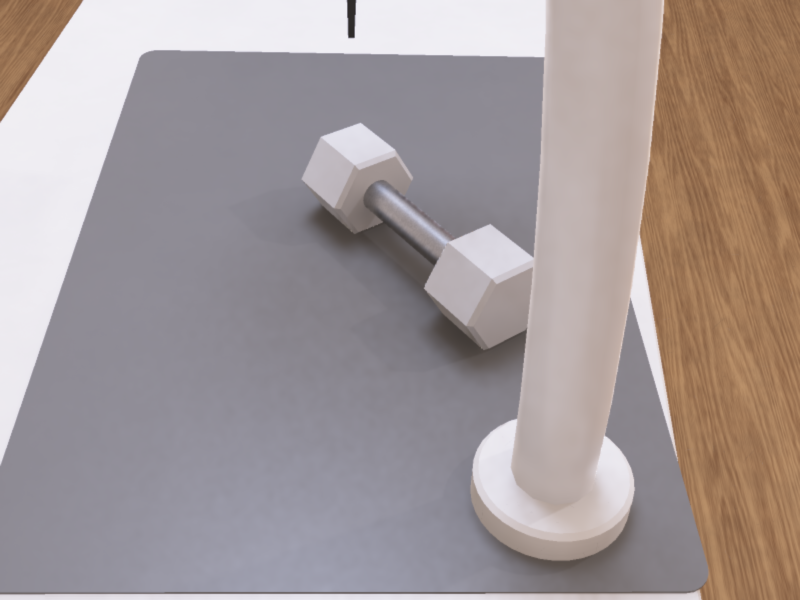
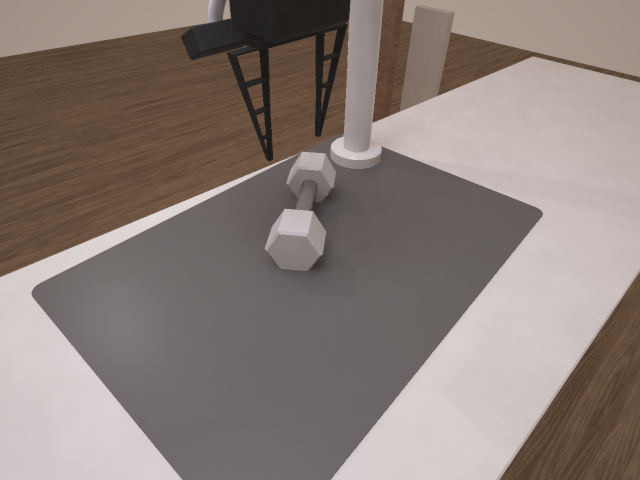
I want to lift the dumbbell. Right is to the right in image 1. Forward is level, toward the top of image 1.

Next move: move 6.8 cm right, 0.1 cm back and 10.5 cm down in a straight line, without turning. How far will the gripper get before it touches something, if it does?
All the way
